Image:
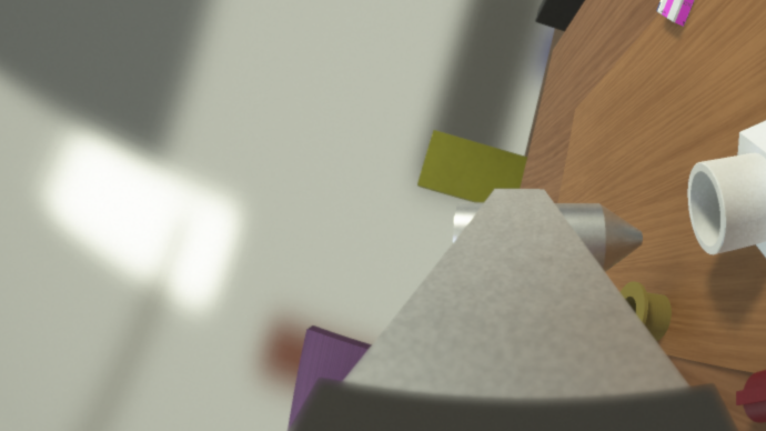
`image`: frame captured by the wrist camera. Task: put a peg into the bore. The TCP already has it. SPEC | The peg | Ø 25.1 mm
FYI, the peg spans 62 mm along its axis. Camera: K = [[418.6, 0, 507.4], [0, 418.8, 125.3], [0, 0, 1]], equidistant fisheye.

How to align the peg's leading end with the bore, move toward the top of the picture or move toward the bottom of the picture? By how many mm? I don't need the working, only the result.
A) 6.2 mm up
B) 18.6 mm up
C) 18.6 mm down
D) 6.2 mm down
A

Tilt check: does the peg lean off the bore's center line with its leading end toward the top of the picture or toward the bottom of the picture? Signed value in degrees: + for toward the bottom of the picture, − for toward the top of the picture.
7.1

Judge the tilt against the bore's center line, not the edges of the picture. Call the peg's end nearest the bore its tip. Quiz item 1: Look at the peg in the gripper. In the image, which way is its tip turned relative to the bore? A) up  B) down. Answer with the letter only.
B

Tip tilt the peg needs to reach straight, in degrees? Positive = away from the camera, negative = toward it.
-3.2°

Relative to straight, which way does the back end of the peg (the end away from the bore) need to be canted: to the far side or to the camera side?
Far side
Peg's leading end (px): (640, 238)
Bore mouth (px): (704, 208)
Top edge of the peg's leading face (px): (640, 230)
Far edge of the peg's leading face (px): (638, 238)
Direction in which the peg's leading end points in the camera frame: [1.00, 0.01, -0.03]

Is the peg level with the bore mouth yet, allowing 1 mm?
No
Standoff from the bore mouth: 25.9 mm
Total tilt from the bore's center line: 7.8°
